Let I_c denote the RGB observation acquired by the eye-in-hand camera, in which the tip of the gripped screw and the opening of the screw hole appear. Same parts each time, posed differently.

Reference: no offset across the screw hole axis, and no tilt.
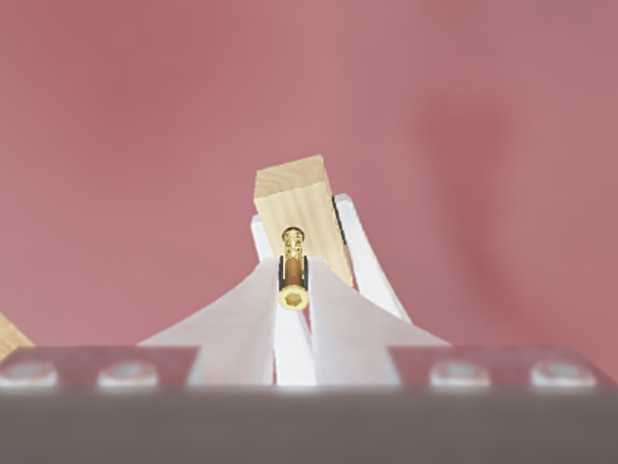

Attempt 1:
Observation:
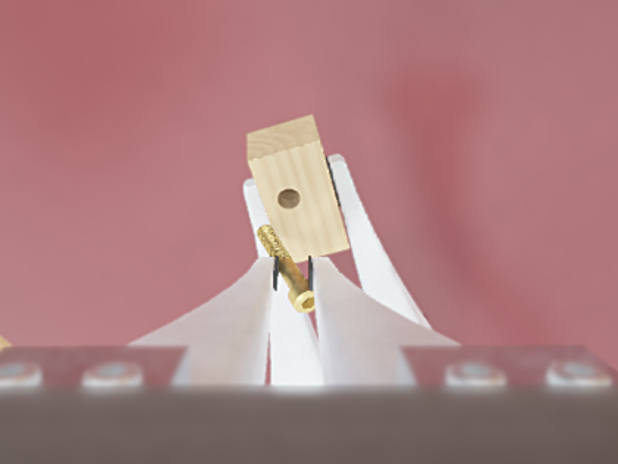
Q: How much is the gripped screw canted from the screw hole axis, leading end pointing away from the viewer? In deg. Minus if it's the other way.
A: -10
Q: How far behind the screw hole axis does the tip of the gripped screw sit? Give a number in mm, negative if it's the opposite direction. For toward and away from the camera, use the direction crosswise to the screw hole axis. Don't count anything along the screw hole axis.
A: 7
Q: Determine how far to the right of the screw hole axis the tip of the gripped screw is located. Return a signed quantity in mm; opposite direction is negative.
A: -8

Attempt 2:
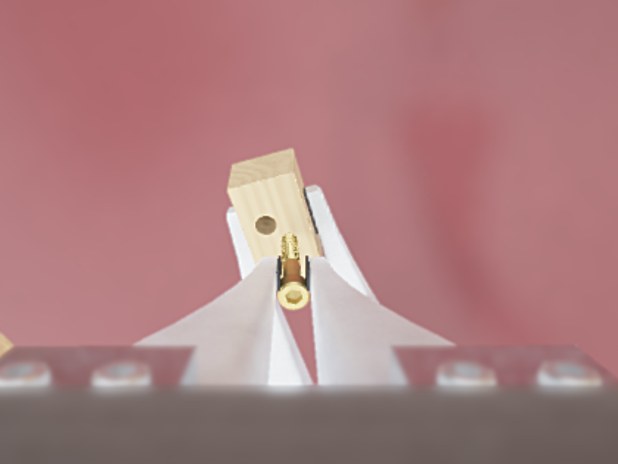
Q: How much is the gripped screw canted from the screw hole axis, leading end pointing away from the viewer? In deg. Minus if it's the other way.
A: 2
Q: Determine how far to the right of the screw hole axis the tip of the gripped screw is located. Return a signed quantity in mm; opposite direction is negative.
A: 7

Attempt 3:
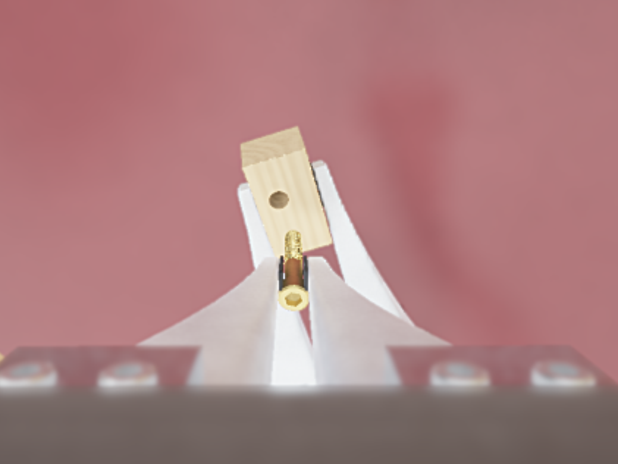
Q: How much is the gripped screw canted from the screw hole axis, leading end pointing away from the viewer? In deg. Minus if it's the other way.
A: 2
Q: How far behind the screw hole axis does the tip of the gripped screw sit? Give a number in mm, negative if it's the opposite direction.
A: 0
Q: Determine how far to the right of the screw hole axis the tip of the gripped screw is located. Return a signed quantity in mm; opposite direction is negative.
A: 2

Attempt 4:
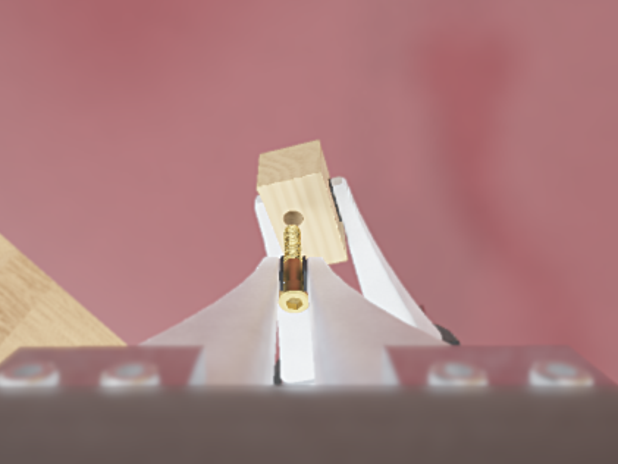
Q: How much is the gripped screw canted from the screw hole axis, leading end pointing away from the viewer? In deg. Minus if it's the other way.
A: 2
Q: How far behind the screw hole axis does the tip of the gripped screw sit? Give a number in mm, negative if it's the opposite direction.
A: -8
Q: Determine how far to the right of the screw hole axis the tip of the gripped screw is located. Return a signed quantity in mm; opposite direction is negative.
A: 0

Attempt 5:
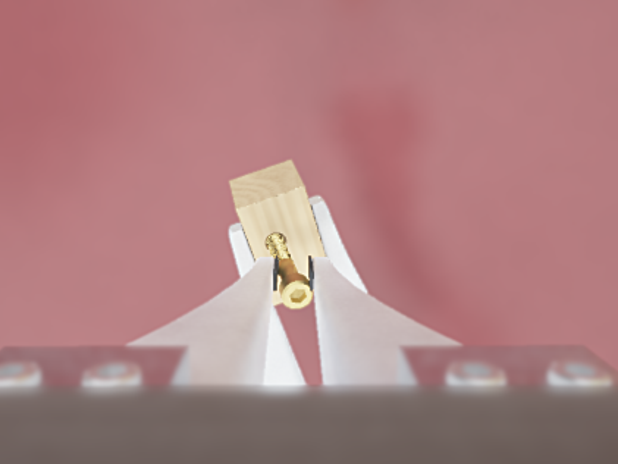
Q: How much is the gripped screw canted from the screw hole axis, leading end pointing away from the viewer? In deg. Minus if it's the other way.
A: 3
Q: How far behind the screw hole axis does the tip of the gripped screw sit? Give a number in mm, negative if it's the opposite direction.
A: -2
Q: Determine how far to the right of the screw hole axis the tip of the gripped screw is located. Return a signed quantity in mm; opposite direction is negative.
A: 0

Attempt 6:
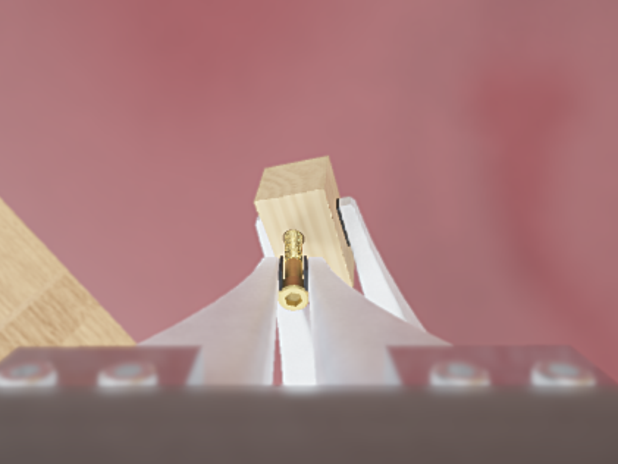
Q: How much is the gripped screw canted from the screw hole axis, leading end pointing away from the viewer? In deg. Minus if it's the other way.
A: 6
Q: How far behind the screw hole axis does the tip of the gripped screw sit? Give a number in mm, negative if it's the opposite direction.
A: -1

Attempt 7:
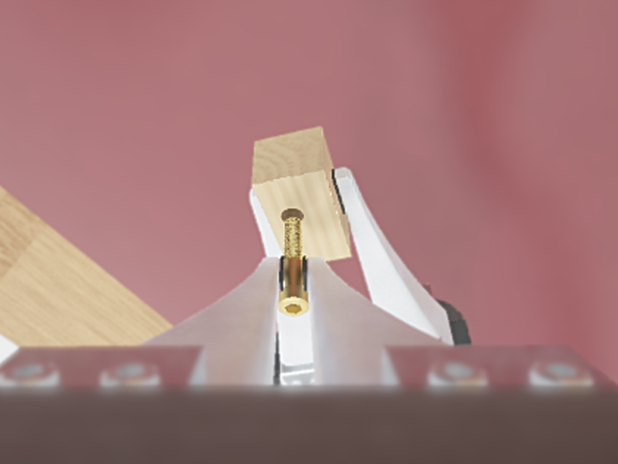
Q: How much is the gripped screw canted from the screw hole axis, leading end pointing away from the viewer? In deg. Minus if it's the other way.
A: 0
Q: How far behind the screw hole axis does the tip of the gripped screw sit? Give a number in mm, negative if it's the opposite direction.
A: 0
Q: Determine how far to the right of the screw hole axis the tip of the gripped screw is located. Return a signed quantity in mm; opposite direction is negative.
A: 0
